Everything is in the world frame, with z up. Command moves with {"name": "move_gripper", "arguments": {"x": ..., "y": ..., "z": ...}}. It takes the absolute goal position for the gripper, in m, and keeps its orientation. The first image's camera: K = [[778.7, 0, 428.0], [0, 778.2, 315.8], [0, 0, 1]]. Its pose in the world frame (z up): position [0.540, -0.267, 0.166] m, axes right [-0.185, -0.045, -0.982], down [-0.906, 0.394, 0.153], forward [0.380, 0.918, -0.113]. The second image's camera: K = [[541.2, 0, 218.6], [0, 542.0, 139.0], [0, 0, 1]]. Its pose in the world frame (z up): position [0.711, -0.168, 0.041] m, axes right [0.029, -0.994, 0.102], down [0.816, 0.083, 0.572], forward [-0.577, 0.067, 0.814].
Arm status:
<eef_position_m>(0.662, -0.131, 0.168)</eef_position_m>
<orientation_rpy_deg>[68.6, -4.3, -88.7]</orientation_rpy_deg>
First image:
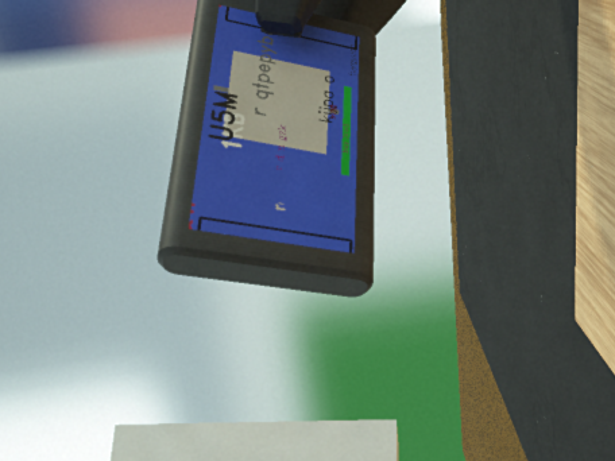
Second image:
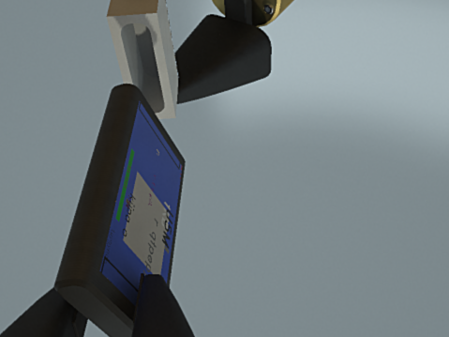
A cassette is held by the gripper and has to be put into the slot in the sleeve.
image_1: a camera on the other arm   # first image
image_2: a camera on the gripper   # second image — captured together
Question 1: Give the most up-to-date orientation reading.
[68.6, -4.3, -88.7]
